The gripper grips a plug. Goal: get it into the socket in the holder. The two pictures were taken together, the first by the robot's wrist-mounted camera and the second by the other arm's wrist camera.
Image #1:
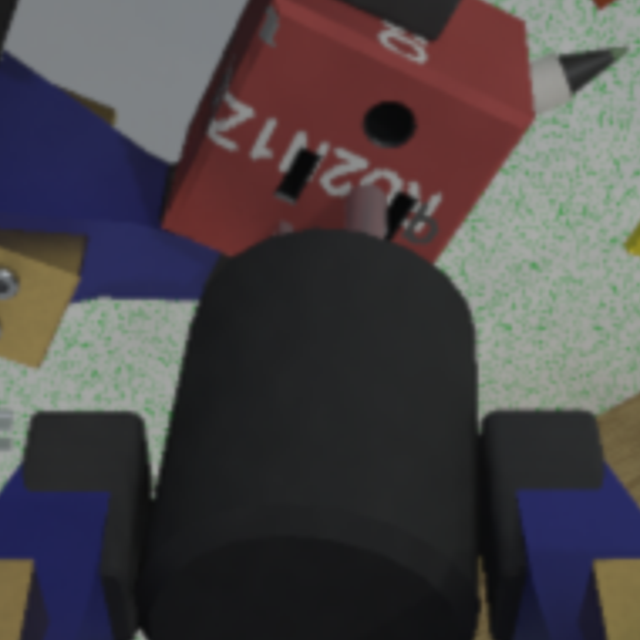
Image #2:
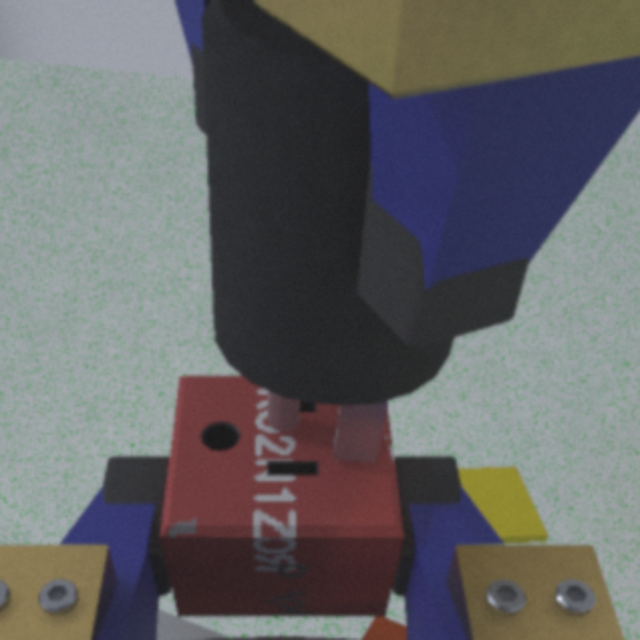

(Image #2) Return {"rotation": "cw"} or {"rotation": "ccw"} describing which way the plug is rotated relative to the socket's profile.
{"rotation": "cw"}
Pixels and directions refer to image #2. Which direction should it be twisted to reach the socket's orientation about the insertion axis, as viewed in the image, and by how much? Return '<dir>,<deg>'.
counterclockwise,3
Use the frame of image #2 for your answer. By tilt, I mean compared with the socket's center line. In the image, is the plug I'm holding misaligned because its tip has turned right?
No
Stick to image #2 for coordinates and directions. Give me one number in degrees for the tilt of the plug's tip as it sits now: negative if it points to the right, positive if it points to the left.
+2°
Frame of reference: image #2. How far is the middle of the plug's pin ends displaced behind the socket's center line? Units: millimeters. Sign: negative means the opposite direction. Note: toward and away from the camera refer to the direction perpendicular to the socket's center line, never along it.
2
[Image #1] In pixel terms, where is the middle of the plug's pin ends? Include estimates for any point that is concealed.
(342, 232)
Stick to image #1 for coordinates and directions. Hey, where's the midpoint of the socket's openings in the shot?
(365, 164)
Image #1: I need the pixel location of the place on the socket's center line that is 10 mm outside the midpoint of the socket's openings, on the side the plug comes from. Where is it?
(362, 214)
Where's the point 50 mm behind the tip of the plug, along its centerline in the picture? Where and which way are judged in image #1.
(309, 561)
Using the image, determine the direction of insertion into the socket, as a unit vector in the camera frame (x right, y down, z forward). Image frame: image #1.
[0.07, -0.70, 0.71]
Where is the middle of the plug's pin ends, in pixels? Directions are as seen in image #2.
(320, 425)
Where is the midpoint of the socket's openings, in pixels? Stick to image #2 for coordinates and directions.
(258, 436)
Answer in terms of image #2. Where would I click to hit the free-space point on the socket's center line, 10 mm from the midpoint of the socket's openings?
(257, 389)
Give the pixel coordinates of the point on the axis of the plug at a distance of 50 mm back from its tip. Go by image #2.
(358, 93)
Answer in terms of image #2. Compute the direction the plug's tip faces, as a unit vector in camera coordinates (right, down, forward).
[-0.03, 0.63, 0.78]
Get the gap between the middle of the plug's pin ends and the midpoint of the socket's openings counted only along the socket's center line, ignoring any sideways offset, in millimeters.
1 mm
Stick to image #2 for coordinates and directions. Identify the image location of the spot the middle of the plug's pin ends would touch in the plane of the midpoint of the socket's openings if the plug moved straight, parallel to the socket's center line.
(320, 427)
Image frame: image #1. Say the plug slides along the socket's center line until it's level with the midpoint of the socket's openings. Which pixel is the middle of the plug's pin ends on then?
(342, 229)
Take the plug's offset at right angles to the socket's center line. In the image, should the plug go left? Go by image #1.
No
